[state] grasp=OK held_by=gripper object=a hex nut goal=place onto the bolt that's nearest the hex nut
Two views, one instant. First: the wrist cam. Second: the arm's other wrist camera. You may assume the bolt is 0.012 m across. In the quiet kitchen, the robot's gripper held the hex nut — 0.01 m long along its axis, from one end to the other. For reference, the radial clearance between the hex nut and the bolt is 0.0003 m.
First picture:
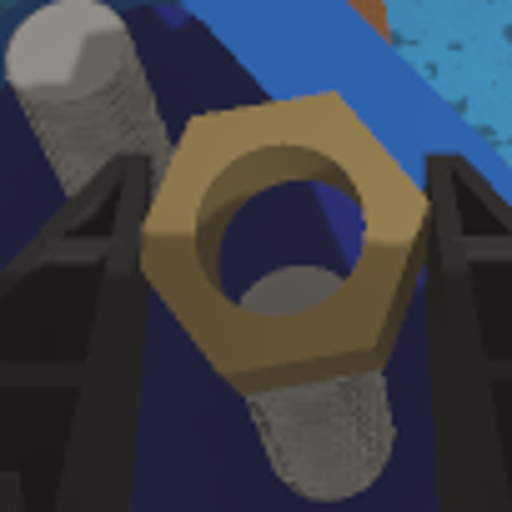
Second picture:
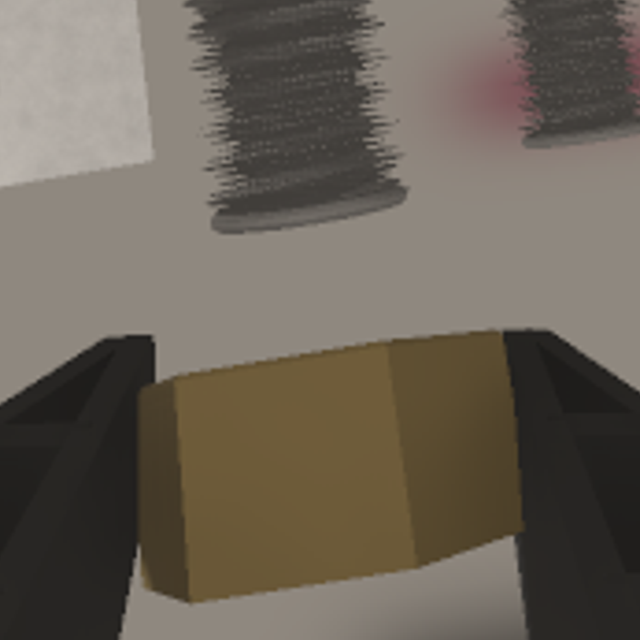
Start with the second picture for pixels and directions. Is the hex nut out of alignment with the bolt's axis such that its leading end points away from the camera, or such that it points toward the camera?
Away
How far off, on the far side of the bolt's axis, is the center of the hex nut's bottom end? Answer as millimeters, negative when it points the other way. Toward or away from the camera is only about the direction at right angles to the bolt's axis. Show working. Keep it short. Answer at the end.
The second picture: leading end at [314, 359], bolt at [310, 215]
The first picture: leading end at [297, 258], bolt at [297, 329]
Let g be the gap along the axis, d the offset away from the second picture's camera, and s the offset to the right in the second picture
s ≈ -0.9 mm
In the second picture it looks 8.0 mm out along the axis: 1.0 g - 0.09 d = 8.0
In the first picture it looks 5.1 mm out along the axis: 0.42 g + 0.85 d + 0.32 s = 5.1
Solving: g = 8.2 mm, d = 2.3 mm
Final answer: +2.3
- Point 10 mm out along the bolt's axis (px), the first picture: [280, 275]
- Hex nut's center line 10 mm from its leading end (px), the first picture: [280, 228]
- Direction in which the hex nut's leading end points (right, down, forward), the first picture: [0.06, 0.44, 0.90]
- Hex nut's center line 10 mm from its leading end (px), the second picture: [336, 553]
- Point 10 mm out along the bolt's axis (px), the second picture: [335, 397]
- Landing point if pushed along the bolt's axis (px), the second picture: [295, 214]
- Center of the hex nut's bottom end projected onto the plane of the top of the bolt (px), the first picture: [309, 302]
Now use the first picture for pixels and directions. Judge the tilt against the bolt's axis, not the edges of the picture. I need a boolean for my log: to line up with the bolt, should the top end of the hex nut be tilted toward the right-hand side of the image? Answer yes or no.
yes
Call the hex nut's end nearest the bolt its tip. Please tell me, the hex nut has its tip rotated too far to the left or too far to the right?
Too far to the right.
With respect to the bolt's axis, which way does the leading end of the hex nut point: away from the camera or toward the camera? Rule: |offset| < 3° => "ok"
Away
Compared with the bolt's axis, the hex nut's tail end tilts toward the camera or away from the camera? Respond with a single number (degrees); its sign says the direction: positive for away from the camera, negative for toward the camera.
-13
